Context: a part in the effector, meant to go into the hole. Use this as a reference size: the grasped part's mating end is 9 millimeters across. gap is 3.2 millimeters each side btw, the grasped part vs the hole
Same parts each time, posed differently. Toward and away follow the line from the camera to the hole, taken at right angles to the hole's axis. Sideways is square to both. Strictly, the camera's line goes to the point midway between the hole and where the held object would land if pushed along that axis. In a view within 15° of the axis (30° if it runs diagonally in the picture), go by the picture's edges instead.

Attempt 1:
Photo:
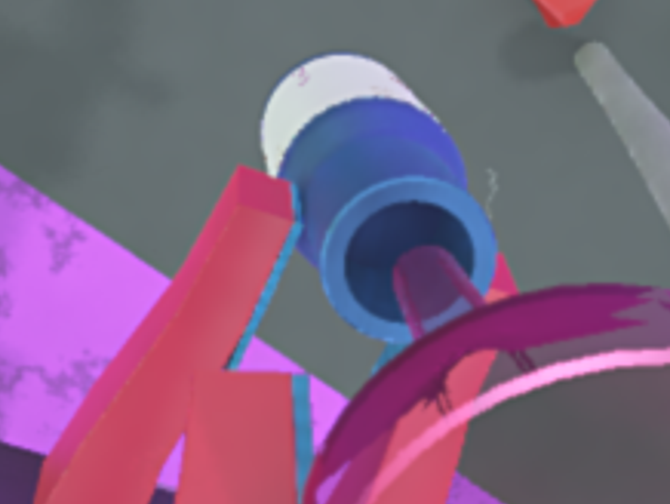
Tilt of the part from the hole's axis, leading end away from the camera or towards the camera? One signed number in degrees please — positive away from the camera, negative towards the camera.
0
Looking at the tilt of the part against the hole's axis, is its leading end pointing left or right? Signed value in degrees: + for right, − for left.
0

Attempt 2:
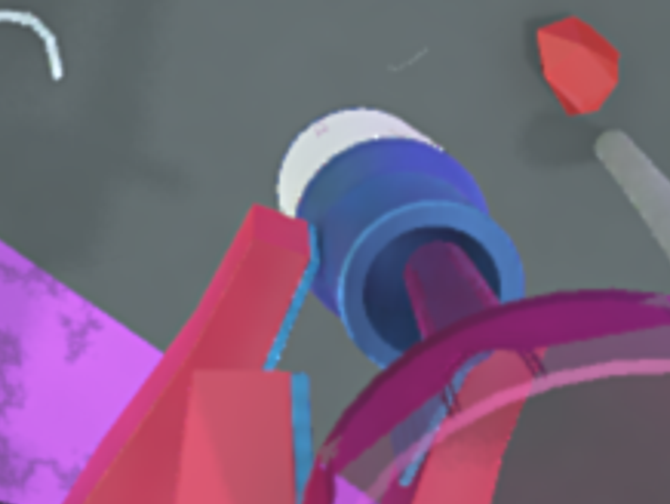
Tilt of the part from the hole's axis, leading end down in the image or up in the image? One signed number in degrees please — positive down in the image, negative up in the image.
-7
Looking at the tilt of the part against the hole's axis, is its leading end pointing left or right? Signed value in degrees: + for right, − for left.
0

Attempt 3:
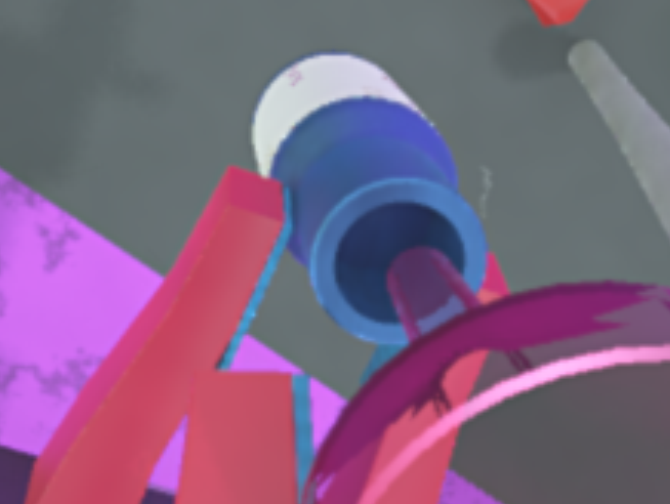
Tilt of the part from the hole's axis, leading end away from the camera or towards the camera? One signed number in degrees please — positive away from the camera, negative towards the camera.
0
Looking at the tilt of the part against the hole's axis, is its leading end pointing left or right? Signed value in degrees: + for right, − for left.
0

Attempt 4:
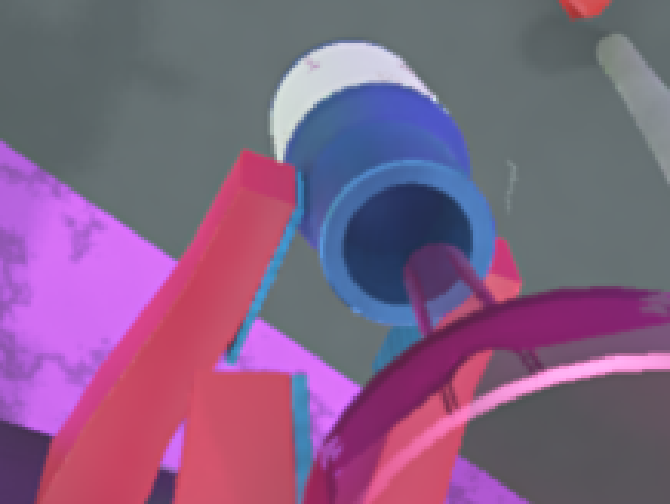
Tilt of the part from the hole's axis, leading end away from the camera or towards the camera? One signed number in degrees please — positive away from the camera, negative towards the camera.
0

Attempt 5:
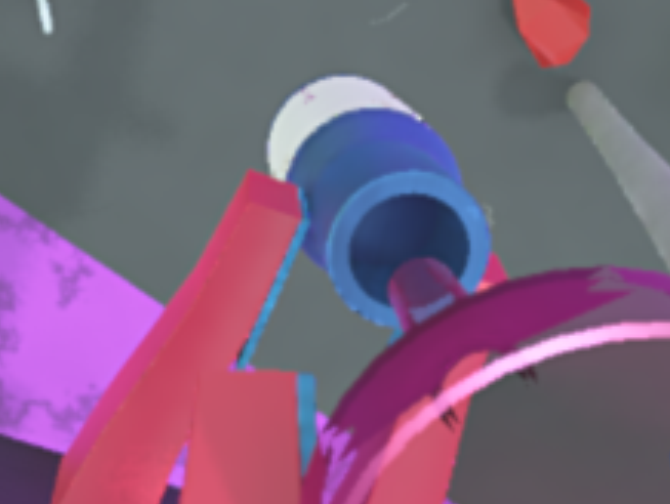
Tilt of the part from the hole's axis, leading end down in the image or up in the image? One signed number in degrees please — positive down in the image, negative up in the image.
0
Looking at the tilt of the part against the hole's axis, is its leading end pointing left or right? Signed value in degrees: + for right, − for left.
0
